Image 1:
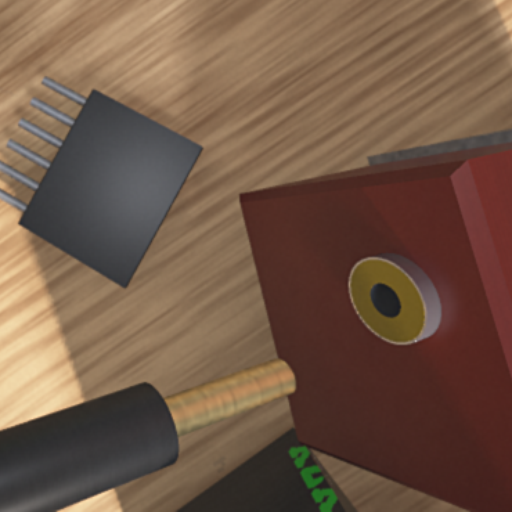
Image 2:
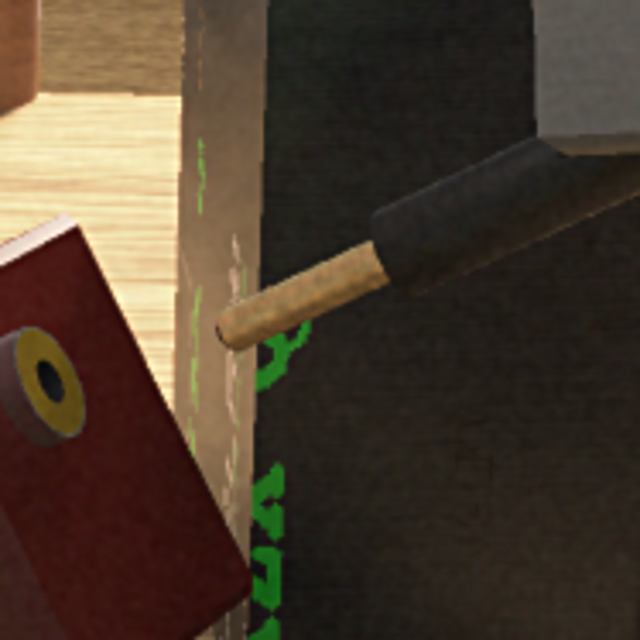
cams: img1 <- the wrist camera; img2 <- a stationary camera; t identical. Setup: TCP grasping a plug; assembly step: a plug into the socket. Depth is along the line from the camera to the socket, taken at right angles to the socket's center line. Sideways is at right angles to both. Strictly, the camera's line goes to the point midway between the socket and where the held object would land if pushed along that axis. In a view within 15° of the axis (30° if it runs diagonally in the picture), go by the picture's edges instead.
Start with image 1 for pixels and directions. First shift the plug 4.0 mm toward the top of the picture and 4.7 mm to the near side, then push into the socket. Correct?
Yes. It's already straight, so go ahead.
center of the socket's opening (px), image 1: (385, 300)
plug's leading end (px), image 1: (286, 374)
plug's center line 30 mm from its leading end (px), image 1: (53, 460)
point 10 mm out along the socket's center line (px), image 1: (325, 320)
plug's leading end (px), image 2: (224, 334)
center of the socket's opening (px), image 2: (50, 381)
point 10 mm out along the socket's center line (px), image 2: (142, 338)
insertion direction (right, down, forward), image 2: [-0.81, 0.39, 0.43]
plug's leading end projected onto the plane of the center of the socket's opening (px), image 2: (88, 398)
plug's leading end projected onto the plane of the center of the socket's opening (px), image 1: (376, 341)
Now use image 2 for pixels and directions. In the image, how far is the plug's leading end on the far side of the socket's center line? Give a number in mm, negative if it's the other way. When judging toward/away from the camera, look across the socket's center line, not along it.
5.5
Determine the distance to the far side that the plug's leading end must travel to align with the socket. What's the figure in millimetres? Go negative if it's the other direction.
-5.5
